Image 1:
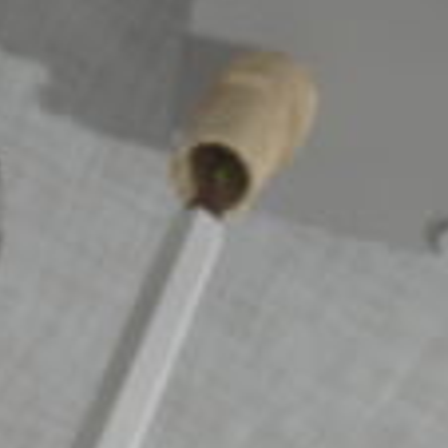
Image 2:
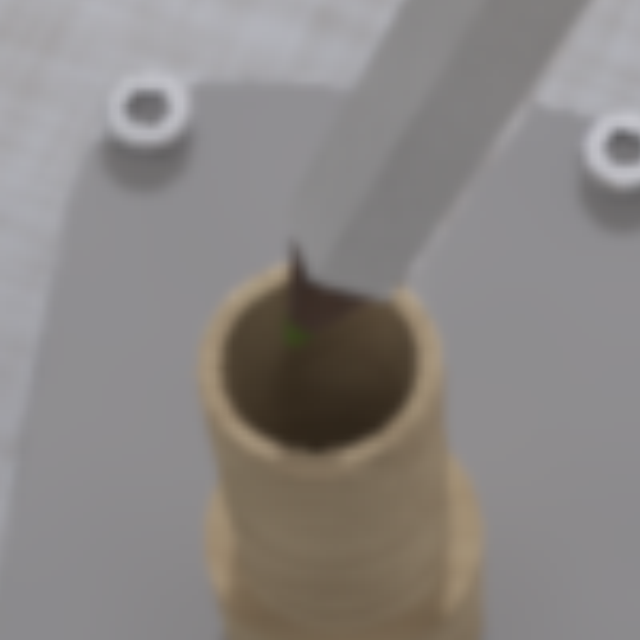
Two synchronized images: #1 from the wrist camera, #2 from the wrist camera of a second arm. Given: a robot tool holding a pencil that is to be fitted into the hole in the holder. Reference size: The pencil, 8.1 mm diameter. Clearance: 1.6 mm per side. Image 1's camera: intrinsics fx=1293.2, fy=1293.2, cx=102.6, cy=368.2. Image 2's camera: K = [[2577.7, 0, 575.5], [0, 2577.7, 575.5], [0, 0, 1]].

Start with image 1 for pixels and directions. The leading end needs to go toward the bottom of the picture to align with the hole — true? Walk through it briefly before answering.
Leading end at (222, 170), hole at (212, 177)
Gap along the axis ≈ 0.3 mm
Pushed straight in, it lands at (222, 169)
Its miss has a component of 9.4 px toward the top of the picture
Scale that way ≈ 6.25 px/mm
Offset = 9.4 / 6.25 = 1.5 mm
Answer: yes
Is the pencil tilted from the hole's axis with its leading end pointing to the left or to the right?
right
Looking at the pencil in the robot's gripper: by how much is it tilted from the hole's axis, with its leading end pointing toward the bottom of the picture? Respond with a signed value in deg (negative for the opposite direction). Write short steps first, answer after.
Leading end at (222, 170)
50 mm back along its center line: (112, 429)
If it were straight, that would be at (117, 323)
The difference has a component of 119.9 px toward the bottom of the picture
At about 6.98 px/mm, that's 119.9 / 6.98 = 17.2 mm
Its rear end leans asin(17.2 / 50) = 20° that way, so its leading end points toward the top of the picture
Answer: -20
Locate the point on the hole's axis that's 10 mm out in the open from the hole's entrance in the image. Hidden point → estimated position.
(195, 203)
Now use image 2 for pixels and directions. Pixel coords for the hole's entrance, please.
(319, 363)
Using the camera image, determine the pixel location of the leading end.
(292, 338)
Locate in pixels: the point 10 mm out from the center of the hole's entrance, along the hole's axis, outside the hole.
(306, 273)
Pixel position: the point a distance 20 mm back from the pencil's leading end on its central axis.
(401, 162)
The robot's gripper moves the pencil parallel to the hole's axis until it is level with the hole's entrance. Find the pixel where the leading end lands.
(292, 341)
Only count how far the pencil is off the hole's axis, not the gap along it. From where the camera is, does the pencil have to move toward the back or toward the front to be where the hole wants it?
front
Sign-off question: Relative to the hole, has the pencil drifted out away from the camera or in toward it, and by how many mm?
Out away from the camera, 1.6 mm
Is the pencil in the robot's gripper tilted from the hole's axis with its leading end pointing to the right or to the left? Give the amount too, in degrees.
left, 20°
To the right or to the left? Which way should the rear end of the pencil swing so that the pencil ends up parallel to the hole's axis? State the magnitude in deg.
left, 20°
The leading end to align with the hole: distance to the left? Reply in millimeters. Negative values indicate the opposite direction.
-1.3
